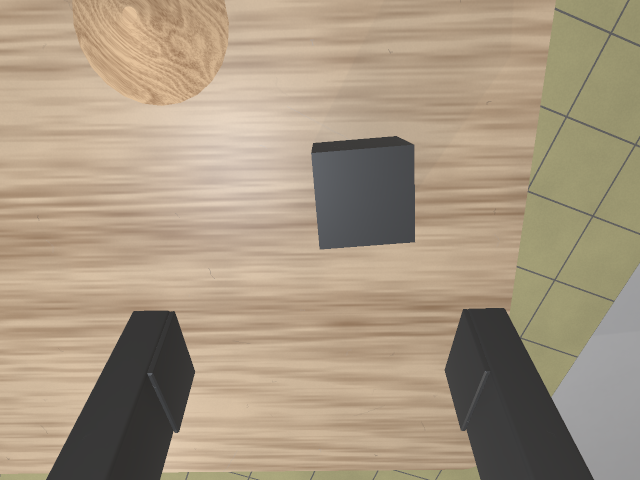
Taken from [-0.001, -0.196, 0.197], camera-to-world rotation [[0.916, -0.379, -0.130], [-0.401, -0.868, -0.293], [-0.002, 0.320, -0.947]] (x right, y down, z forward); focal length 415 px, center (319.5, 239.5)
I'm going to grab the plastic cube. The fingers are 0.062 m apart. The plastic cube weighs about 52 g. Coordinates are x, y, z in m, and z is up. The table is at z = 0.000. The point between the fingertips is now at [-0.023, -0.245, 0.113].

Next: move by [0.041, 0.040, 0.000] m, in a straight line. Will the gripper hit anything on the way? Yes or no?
No

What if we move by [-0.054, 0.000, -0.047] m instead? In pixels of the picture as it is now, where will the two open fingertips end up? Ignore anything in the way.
[95, 322] and [268, 320]

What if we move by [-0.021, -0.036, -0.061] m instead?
[230, 347] and [383, 346]
